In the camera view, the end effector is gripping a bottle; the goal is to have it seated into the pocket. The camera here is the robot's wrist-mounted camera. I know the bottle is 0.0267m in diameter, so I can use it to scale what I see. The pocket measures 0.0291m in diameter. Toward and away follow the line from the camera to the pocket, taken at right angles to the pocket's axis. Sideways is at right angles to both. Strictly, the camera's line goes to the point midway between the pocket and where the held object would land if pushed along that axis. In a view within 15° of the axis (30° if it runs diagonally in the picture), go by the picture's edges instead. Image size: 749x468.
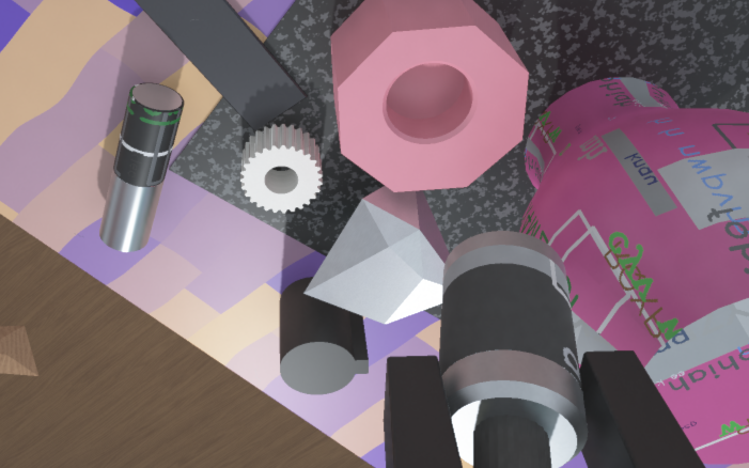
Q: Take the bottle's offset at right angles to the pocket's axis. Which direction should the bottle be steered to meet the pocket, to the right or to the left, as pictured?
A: It should be steered to the left.
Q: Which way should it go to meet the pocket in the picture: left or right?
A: Left
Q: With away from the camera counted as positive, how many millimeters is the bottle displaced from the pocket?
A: -7 mm
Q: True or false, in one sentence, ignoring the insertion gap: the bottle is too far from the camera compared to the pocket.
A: False, it is not too far from the camera.
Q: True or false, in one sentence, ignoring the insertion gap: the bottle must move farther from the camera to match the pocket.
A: True, it must move farther from the camera.
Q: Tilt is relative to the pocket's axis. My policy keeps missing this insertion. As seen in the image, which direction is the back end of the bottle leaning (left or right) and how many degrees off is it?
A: Left, 12 degrees
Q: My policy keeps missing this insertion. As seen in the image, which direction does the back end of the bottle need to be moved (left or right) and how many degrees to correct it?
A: Right, 12 degrees
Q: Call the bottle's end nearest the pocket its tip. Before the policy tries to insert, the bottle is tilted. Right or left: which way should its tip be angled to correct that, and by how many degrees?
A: Left, 12 degrees
